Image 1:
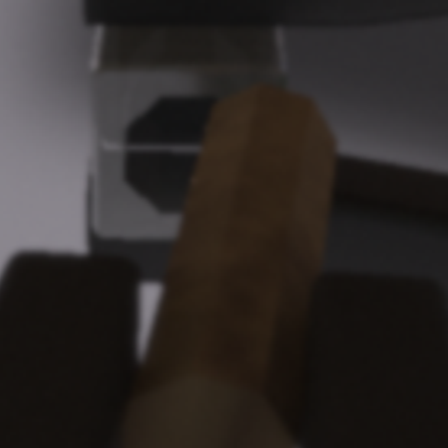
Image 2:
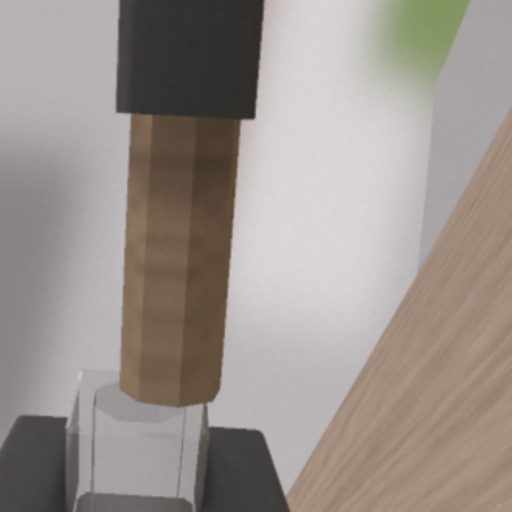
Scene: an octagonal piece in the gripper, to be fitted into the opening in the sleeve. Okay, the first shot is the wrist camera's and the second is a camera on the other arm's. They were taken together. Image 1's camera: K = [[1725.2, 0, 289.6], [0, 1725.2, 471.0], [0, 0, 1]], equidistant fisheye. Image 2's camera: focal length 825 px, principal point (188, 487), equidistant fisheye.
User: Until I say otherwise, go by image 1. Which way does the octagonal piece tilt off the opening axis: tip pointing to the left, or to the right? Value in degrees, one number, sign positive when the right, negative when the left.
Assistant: 7
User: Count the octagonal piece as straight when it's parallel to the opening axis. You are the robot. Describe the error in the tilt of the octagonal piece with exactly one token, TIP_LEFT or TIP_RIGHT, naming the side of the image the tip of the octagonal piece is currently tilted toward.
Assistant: TIP_RIGHT
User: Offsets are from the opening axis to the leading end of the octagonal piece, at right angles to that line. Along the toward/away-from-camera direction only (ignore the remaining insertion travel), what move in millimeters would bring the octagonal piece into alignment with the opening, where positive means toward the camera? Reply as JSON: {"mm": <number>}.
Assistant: {"mm": -2.4}
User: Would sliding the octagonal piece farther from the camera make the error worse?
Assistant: No
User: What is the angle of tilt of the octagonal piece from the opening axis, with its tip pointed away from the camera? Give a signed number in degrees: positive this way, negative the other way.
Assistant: -1
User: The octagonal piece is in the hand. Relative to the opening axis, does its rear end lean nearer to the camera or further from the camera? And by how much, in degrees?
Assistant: Further, 1°
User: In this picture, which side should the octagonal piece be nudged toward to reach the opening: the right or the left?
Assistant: It should be nudged toward the left.
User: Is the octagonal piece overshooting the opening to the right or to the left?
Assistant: right
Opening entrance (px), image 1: (187, 155)
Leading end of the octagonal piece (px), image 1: (268, 145)
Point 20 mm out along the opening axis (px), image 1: (186, 298)
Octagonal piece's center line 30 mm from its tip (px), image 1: (217, 393)
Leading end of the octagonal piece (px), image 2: (170, 389)
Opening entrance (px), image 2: (140, 399)
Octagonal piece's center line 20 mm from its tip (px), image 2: (183, 166)
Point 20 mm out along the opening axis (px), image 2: (152, 200)
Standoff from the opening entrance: 4.1 mm
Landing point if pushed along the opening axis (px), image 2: (167, 428)
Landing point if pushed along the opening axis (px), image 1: (266, 121)
